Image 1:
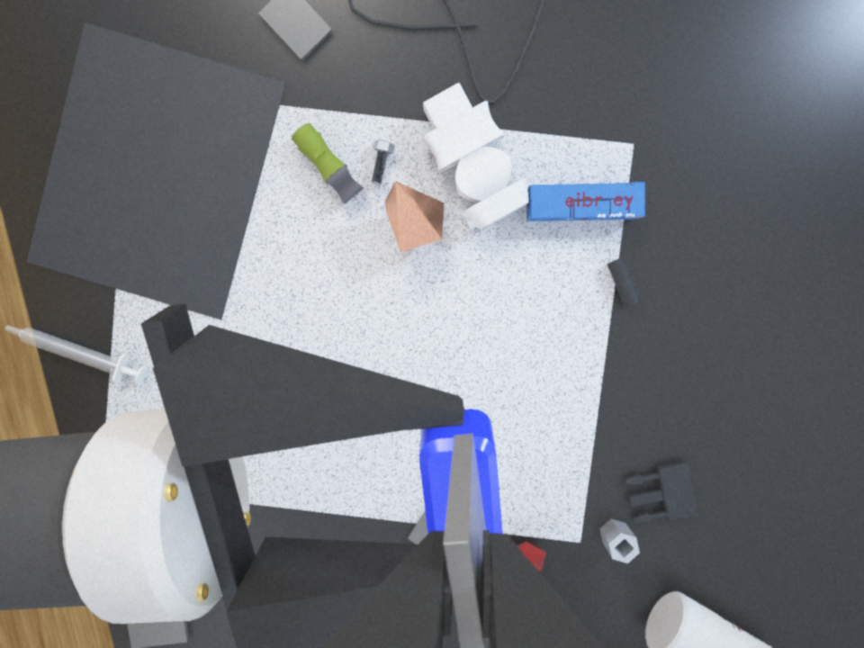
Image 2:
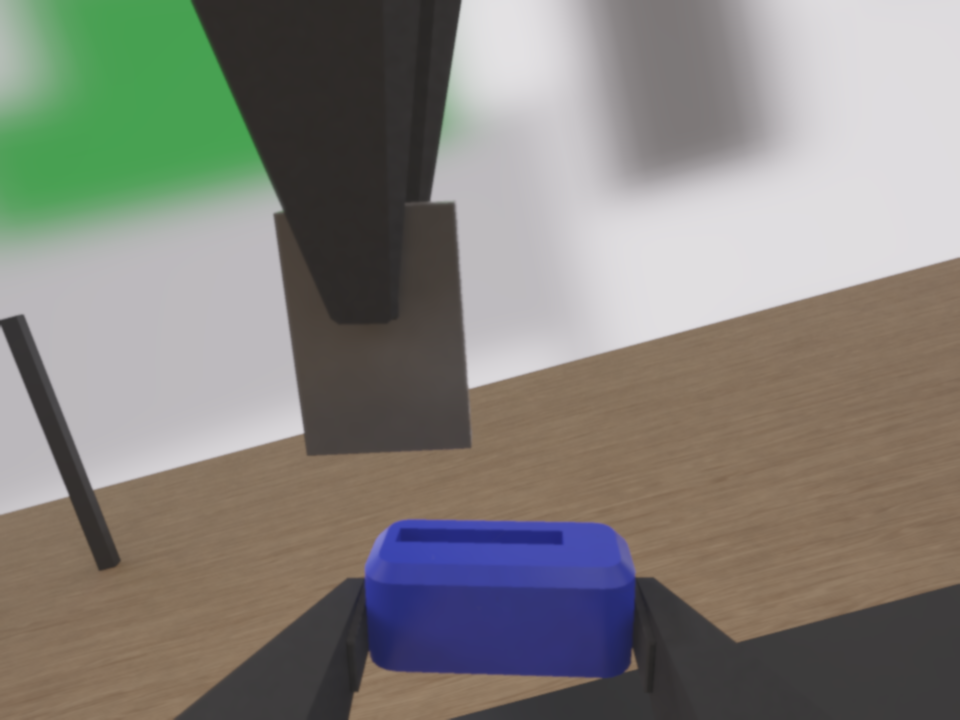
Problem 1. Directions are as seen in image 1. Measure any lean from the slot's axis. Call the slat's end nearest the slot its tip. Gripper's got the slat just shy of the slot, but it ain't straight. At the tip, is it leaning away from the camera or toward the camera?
Away
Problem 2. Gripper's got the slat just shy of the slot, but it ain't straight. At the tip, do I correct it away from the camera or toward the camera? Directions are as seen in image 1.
Toward
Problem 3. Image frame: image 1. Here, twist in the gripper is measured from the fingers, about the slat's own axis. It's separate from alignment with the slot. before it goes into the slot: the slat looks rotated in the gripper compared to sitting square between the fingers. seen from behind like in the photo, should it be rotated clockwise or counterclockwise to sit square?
clockwise
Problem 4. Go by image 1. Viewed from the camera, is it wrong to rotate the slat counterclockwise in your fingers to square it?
Yes
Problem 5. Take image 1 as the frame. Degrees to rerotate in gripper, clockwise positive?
+8°
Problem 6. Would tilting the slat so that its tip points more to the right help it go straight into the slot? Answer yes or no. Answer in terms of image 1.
no
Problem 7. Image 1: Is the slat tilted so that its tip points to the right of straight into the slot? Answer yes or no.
yes
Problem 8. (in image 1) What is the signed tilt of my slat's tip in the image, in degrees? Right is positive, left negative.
3°
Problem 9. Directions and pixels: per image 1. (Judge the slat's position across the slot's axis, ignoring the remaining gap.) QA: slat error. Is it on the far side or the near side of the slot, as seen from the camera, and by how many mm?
Near side, 16 mm
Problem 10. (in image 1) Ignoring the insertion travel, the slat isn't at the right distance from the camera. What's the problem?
It's too close to the camera.
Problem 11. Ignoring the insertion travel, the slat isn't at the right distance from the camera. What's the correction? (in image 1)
Move it farther from the camera.
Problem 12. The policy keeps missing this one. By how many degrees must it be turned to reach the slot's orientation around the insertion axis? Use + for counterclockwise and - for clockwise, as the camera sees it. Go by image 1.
-2°
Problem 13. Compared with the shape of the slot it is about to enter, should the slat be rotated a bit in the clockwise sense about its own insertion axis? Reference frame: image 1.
Yes
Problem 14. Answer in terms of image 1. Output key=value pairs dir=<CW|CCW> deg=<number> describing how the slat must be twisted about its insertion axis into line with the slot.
dir=CW deg=2
